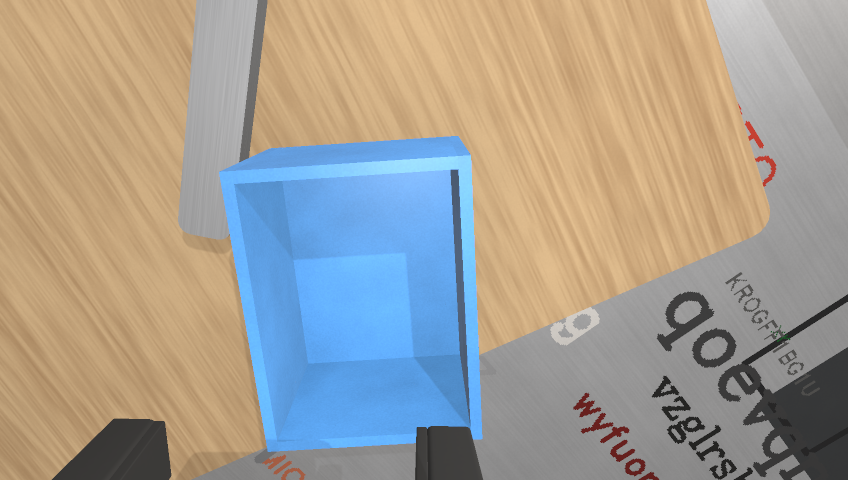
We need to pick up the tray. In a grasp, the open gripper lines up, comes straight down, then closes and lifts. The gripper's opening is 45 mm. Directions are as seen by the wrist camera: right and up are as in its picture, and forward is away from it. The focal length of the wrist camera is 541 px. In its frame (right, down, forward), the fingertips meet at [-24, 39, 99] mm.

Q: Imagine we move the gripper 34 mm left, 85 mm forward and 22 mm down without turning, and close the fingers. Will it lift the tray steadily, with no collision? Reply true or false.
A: false
